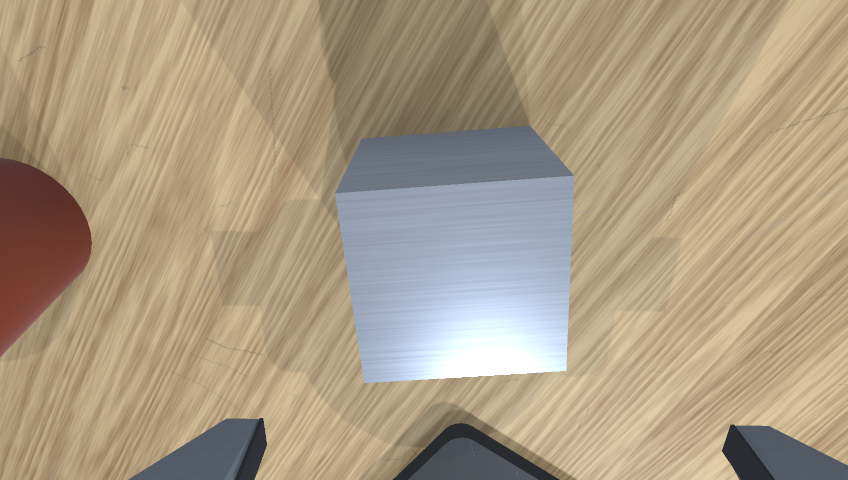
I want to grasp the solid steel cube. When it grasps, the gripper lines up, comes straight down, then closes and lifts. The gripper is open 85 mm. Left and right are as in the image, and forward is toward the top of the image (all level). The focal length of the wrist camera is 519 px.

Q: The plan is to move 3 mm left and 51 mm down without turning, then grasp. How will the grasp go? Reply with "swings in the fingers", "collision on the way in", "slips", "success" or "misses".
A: misses

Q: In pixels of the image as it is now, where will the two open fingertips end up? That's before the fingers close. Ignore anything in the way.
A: (308, 291) and (617, 295)
